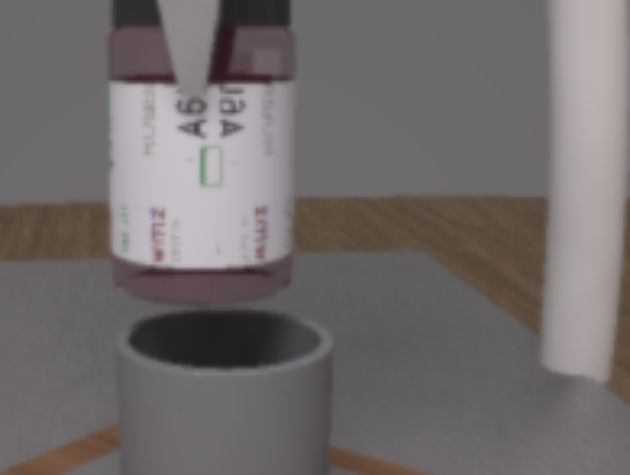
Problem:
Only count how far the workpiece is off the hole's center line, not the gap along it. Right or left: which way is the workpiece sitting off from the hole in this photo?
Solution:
left

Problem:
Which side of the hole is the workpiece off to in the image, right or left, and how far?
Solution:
Left, 6 mm

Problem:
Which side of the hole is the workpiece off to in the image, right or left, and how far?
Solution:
Left, 6 mm
